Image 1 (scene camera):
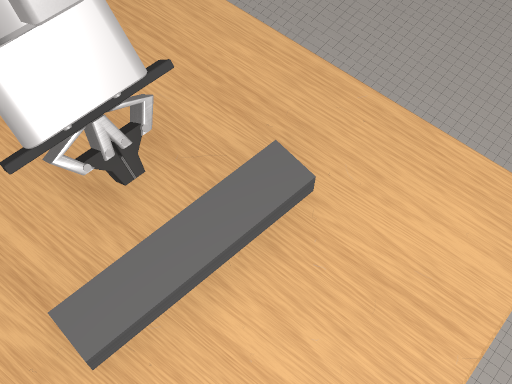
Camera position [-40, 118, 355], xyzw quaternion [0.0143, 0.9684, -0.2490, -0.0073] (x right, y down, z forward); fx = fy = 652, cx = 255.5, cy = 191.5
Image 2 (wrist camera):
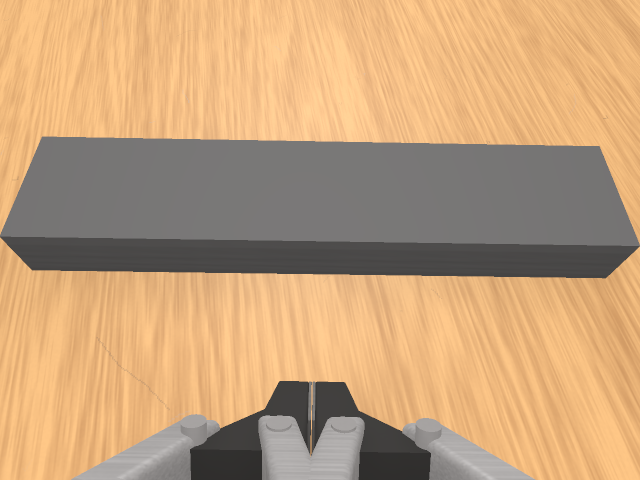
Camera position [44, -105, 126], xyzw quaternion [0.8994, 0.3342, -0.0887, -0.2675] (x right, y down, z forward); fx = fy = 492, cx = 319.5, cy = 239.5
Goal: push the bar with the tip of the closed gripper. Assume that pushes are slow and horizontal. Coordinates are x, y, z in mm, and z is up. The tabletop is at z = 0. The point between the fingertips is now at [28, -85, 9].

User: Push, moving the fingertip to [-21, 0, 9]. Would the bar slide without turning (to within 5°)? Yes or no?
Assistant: No

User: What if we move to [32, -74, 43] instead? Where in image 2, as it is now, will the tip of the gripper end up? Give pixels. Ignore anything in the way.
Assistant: [372, 338]
